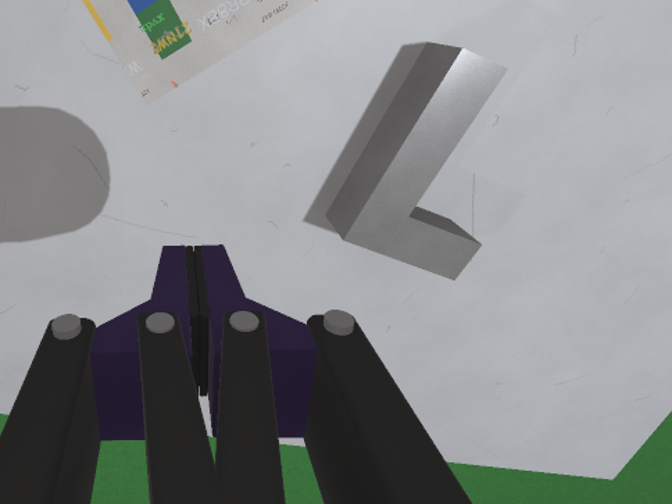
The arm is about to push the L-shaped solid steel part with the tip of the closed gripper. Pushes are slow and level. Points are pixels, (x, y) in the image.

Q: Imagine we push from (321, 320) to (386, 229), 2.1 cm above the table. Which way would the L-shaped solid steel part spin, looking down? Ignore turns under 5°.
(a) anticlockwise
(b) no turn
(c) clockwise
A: b
